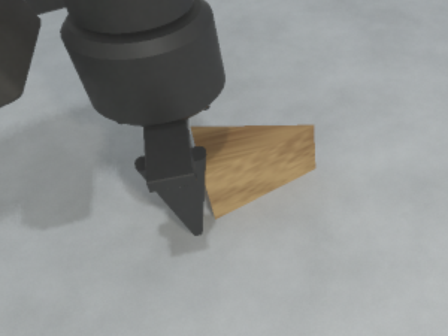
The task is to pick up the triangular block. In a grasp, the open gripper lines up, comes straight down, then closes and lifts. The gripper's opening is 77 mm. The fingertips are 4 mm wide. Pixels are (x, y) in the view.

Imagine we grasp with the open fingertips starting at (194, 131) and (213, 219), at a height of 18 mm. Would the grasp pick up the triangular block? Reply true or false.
true
